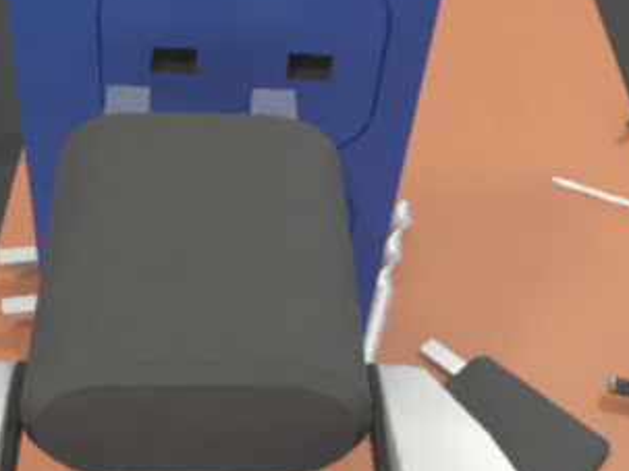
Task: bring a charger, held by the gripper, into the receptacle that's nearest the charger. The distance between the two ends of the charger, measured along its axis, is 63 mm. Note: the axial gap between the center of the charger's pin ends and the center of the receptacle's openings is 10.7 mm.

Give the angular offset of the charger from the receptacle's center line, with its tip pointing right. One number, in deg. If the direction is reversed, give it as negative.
-1

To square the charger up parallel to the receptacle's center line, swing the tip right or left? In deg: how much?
1 deg right

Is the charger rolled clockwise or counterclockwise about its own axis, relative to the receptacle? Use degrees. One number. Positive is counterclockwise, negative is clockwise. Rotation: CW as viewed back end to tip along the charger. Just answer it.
1

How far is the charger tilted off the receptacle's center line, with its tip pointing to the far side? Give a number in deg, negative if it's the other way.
1

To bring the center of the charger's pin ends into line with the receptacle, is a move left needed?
No

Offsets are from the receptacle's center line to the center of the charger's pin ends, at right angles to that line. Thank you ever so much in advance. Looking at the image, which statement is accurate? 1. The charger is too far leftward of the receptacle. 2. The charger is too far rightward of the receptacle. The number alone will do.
1

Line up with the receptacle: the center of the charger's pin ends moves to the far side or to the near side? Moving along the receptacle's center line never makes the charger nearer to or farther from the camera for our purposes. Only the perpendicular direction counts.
Far side

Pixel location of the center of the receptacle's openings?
(242, 64)

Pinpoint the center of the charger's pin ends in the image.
(201, 97)

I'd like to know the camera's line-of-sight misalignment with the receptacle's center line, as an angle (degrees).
35

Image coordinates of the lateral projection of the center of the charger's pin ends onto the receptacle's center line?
(242, 104)

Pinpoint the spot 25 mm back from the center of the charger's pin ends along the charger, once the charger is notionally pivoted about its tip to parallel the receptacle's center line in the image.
(198, 208)

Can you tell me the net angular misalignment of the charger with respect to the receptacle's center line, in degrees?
1
